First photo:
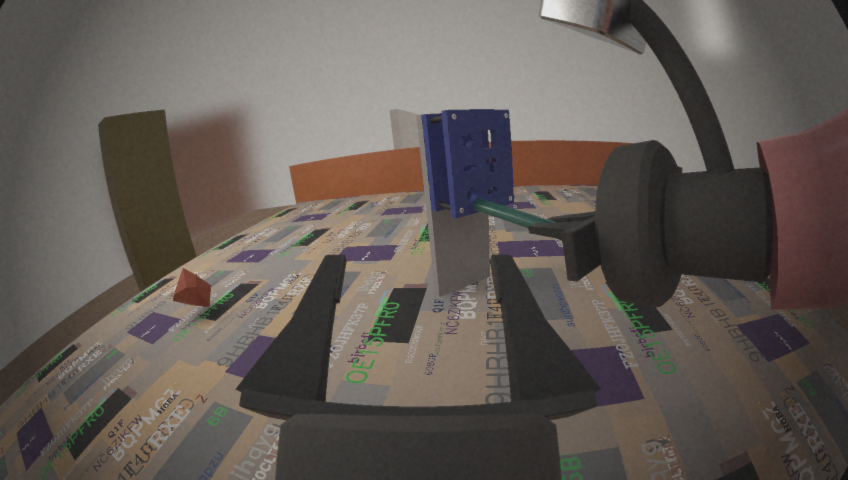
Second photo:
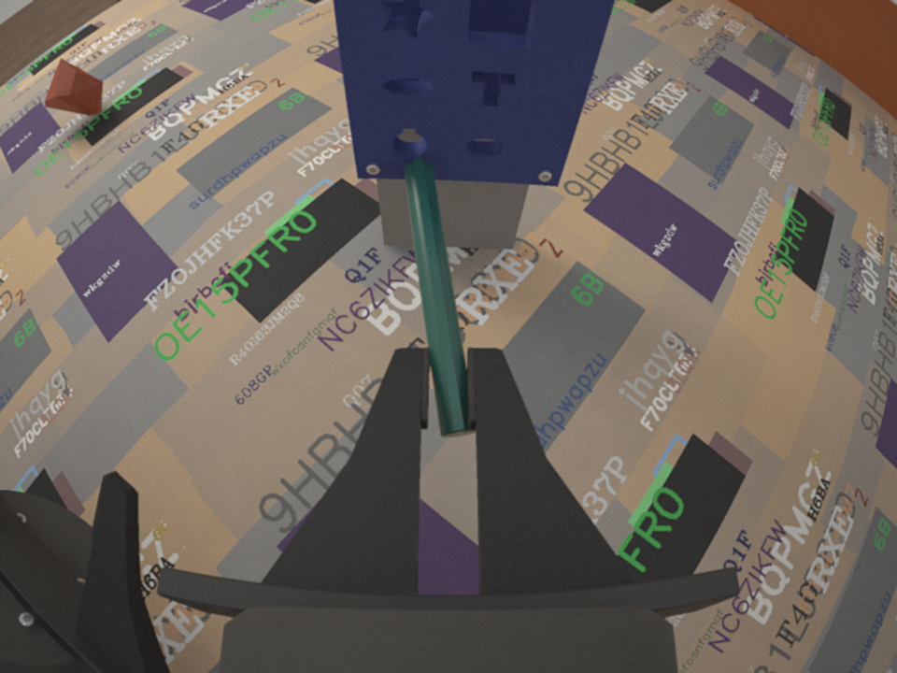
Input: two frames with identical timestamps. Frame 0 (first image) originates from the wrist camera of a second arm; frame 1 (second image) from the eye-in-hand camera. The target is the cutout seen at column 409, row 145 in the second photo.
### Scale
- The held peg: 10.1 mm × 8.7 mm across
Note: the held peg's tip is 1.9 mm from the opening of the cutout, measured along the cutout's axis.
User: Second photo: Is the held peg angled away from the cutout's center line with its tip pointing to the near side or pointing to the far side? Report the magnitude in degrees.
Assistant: Near side, 5°
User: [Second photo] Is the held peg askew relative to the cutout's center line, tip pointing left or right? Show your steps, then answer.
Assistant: Tip at (418, 169)
50 mm back along its center line: (442, 326)
If it were straight, that would be at (409, 319)
The difference has a component of 34.1 px right
At about 4.07 px/mm, that's 34.1 / 4.07 = 8.4 mm
Its rear end leans asin(8.4 / 50) = 10° that way, so its tip points left
Answer: Left
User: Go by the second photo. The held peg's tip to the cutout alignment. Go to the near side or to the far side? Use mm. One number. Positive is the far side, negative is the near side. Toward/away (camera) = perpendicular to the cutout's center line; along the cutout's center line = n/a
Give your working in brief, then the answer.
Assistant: The second photo: tip at (418, 169), cutout at (409, 145)
The first photo: tip at (476, 205), cutout at (472, 195)
Let g be the gap along the axis, d the offset away from the second photo's camera, and s the offset to the right in the second photo
s ≈ 3.1 mm
In the second photo it looks 6.9 mm out along the axis: 0.68 g + 0.73 d - 0.01 s = 6.9
In the first photo it looks 6.5 mm across the axis (down is positive): 0.96 d - 0.27 s = 6.5
Solving: g = 2.0 mm, d = 7.6 mm
Answer: -7.6
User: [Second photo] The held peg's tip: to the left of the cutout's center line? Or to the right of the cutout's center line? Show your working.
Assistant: Tip at (418, 169), cutout at (409, 145)
Gap along the axis ≈ 1.9 mm
Pushed straight in, it lands at (418, 164)
Its miss has a component of 10.7 px right
Scale that way ≈ 3.43 px/mm
Offset = 10.7 / 3.43 = 3.1 mm
Answer: Right
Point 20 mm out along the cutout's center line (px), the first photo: (489, 199)
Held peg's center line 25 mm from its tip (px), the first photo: (502, 213)
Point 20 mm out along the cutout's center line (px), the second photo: (405, 196)
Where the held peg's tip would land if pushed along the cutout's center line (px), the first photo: (475, 204)
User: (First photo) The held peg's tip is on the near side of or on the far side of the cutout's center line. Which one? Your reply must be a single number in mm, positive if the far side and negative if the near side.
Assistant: 5.2
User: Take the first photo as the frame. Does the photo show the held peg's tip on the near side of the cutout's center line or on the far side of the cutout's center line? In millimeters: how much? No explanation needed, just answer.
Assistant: Far side, 5.2 mm
